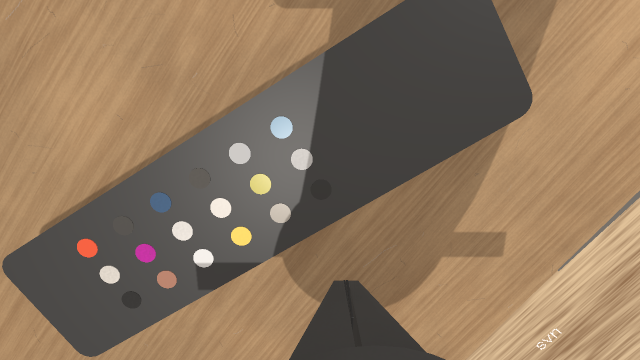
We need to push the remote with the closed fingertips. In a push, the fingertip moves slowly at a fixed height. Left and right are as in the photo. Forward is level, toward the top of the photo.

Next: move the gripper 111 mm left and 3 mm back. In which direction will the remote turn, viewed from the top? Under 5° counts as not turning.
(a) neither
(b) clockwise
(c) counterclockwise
b
